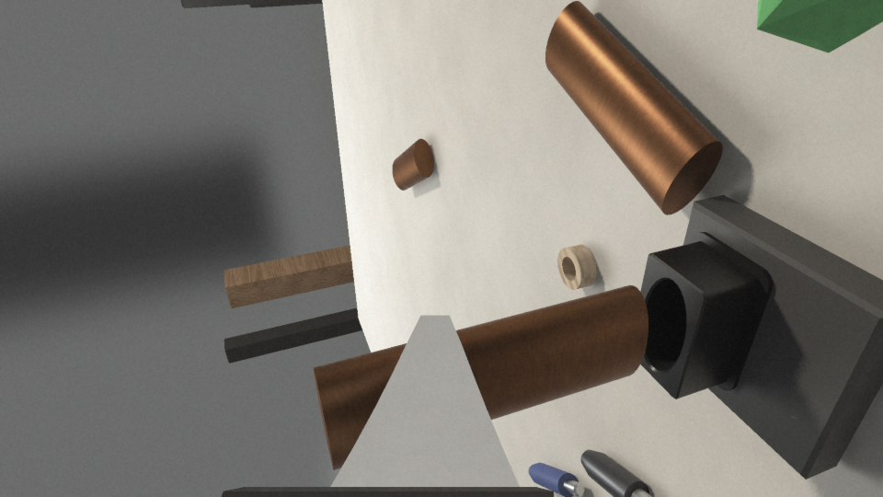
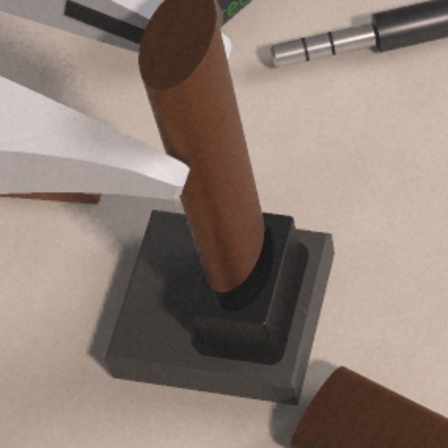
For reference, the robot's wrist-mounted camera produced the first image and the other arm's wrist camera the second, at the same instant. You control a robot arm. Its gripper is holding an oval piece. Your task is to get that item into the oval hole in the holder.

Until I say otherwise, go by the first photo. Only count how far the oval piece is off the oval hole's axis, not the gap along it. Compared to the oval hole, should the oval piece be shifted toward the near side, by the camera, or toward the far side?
Toward the far side, 1.4 mm.
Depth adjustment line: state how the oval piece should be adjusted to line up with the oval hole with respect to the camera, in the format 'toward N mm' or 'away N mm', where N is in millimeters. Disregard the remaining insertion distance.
away 1.4 mm
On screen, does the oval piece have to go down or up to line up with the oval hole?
Down
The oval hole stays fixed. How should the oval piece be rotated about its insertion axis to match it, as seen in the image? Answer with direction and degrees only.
counterclockwise 2 degrees
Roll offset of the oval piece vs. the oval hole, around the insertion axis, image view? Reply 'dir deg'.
cw 2
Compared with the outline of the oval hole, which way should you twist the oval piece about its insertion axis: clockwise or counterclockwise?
Twist it counterclockwise.
